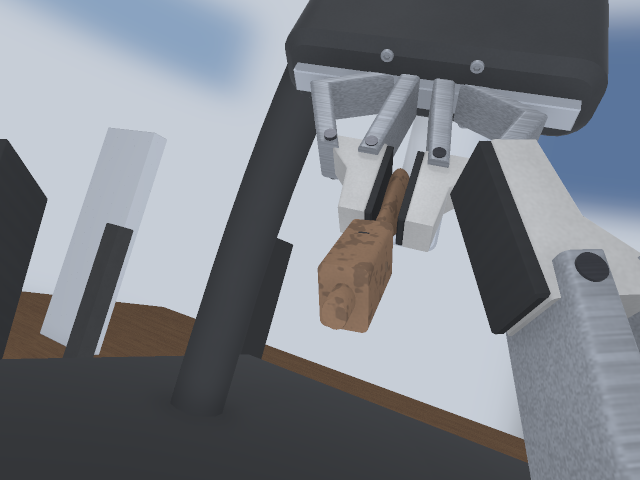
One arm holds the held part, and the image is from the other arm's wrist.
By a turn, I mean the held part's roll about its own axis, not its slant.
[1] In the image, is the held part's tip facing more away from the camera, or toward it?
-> Toward
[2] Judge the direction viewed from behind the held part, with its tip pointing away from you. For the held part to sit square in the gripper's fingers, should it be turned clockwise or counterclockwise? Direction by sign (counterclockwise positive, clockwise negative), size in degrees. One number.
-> 8
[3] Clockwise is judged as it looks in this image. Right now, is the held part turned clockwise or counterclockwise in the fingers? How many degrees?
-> 8 deg counterclockwise
